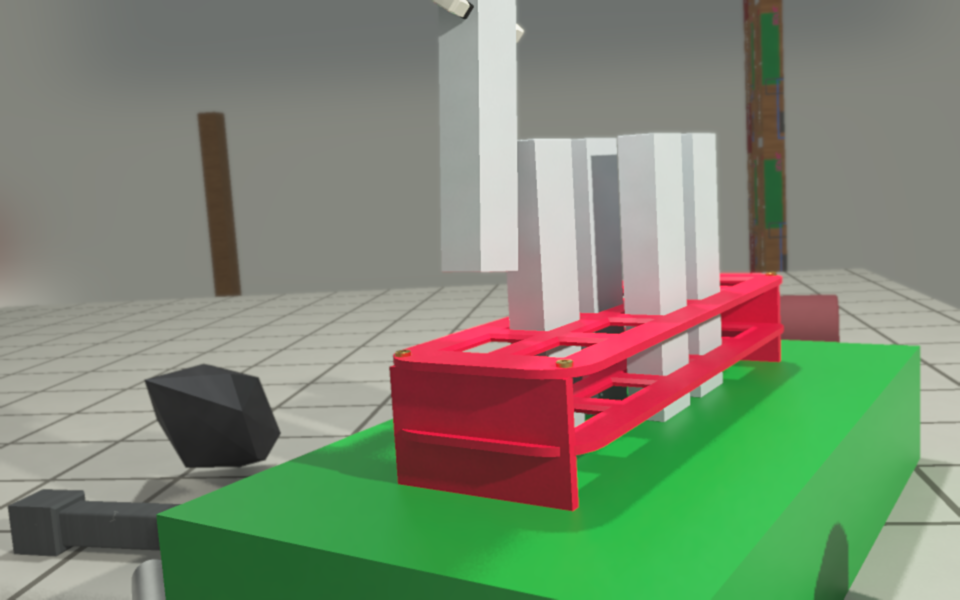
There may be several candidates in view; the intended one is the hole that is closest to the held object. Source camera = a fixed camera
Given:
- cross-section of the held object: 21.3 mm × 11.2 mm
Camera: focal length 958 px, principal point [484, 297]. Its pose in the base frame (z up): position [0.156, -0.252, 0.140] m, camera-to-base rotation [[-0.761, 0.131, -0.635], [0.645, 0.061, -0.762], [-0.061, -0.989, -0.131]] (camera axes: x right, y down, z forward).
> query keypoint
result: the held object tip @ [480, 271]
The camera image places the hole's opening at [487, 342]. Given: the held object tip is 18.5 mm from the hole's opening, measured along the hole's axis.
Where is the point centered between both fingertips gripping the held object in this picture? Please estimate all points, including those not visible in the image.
[490, 23]
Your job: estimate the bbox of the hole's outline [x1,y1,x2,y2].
[443, 334, 529, 352]
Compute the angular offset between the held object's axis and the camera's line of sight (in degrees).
89.4
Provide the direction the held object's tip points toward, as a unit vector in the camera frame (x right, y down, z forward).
[0.01, 1.00, 0.04]
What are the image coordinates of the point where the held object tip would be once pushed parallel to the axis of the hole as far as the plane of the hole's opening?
[485, 341]
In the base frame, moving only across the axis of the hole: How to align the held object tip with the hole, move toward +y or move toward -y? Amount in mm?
1 mm +y
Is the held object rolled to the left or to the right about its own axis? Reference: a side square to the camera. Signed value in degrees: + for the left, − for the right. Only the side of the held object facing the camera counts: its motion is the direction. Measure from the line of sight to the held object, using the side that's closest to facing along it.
27.8
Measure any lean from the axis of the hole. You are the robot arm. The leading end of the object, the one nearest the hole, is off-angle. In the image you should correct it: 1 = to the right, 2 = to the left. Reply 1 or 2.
1
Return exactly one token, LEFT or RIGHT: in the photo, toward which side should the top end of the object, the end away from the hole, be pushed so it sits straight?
LEFT
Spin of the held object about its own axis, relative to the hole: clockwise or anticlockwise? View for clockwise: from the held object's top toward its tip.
anticlockwise
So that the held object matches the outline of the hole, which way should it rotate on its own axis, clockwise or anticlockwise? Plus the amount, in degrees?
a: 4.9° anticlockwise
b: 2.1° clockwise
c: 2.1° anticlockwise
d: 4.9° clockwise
d
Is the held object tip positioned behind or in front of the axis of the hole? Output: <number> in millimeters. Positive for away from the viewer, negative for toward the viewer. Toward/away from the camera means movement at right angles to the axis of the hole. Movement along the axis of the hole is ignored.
1
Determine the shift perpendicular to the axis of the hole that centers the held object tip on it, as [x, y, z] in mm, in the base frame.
[0.3, 1.5, 0.0]
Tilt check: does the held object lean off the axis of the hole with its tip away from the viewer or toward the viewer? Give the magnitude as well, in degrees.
5.3° toward
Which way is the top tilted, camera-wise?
Away from the camera.
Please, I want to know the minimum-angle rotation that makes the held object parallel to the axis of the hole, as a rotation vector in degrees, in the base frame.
[-2, 6, 0]
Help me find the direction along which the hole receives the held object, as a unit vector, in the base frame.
[0.00, 0.00, -1.00]
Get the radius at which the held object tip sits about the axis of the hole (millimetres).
1
